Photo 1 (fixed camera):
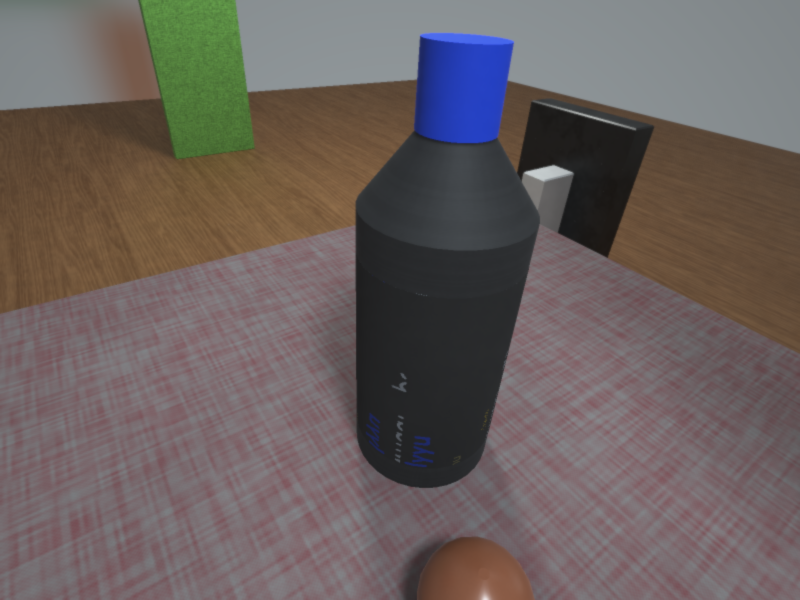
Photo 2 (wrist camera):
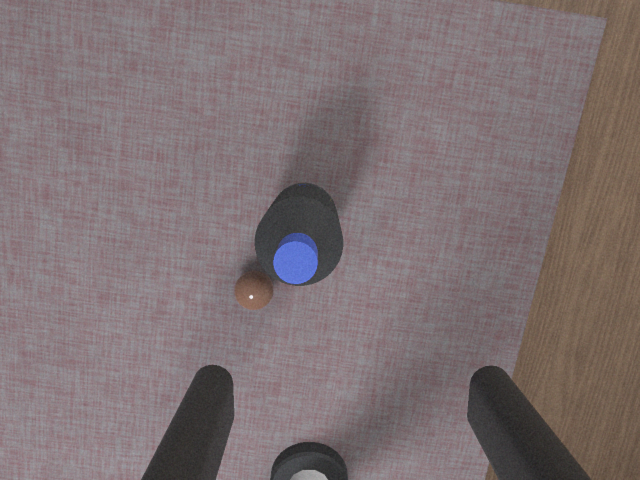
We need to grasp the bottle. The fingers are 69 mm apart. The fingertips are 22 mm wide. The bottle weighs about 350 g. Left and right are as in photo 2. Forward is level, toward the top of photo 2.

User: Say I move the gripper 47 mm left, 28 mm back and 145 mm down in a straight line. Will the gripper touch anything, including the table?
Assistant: No
